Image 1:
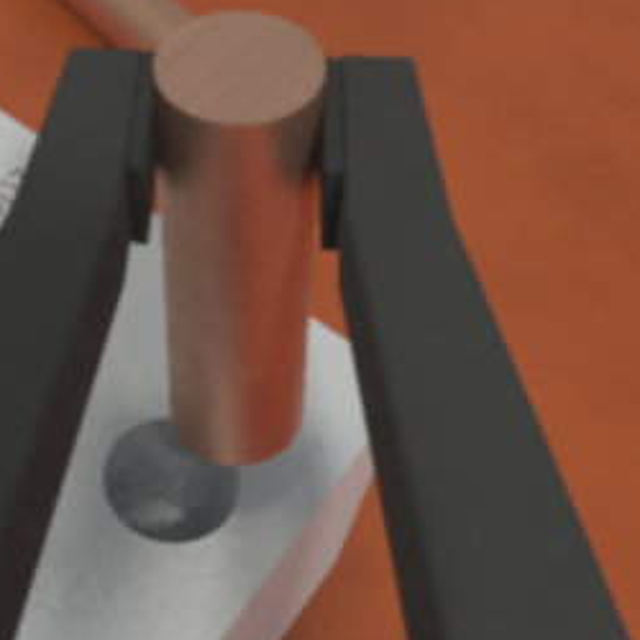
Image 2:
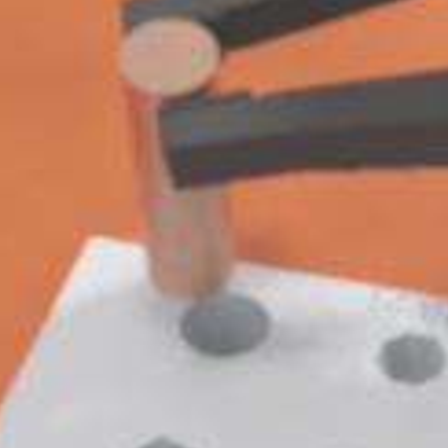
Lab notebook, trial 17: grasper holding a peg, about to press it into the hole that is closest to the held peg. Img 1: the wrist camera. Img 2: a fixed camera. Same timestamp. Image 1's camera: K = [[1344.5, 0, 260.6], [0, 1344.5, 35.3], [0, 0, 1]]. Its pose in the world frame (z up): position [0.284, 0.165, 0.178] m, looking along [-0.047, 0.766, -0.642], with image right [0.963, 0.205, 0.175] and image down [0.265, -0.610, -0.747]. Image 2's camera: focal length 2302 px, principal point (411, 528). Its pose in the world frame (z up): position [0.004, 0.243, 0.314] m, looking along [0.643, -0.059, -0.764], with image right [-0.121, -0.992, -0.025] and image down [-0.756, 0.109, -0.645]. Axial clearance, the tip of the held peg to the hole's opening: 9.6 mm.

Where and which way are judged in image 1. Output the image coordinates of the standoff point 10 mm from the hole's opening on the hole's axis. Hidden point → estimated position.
(184, 427)
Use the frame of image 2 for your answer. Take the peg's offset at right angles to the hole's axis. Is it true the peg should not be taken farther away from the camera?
Yes
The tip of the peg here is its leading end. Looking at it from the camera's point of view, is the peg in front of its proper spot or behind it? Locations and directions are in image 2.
behind
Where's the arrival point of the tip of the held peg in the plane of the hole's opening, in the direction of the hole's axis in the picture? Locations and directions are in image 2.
(196, 307)
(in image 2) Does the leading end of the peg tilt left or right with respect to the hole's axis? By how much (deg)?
Left, 1.2°
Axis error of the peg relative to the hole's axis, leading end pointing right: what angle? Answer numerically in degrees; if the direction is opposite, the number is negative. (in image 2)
-1.2
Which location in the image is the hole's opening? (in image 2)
(225, 324)
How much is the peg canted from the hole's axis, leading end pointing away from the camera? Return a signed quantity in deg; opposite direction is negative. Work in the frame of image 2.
+9.1
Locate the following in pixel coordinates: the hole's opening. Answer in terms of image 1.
(171, 478)
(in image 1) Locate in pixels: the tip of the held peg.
(236, 406)
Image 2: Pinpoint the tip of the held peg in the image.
(190, 265)
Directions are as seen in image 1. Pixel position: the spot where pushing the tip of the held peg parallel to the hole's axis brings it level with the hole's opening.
(223, 455)
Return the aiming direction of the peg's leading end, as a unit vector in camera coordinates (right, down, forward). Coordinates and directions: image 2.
[-0.02, 0.52, 0.85]
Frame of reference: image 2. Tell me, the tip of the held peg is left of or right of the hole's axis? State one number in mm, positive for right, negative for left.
-5
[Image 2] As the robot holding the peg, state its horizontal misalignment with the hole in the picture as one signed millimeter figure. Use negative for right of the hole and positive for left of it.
+5 mm
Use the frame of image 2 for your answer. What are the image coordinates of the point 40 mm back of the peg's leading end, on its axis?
(173, 100)
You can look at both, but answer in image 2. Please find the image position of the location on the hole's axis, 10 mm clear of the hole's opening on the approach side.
(220, 281)
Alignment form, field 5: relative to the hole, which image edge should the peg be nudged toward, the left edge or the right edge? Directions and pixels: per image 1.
Left edge
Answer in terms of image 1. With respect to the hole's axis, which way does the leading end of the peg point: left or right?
Right
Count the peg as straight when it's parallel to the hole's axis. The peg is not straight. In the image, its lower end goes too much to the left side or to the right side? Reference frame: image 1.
right
